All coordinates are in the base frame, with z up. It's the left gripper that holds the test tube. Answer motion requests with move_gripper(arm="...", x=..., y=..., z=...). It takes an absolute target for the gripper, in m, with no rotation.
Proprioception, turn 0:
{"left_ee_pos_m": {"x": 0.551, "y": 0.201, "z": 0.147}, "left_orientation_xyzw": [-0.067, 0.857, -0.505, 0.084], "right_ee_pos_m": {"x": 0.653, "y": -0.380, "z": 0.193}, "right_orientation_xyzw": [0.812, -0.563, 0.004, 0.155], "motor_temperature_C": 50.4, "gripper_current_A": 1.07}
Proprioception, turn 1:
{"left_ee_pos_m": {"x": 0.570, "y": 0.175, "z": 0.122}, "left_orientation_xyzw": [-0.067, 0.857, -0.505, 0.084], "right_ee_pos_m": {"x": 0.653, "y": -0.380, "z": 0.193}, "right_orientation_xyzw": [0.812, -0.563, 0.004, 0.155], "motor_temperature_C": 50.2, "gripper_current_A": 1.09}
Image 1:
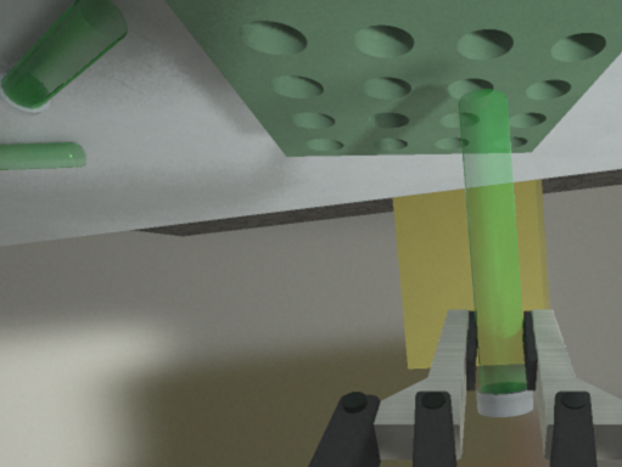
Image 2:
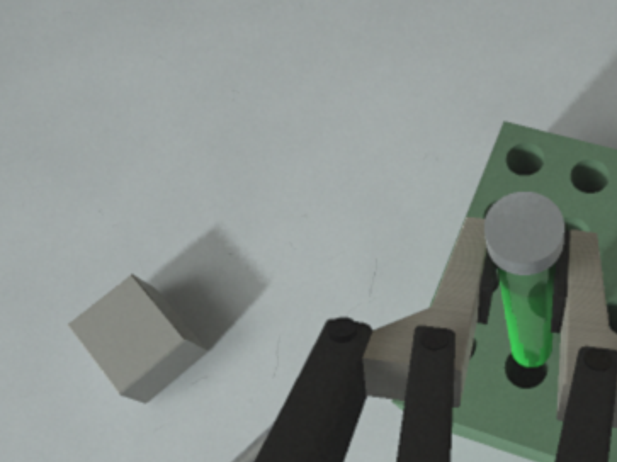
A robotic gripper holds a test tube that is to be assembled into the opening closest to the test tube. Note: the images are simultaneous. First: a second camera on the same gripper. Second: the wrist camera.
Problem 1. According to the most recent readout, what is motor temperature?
50.2 C
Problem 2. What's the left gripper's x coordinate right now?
0.570
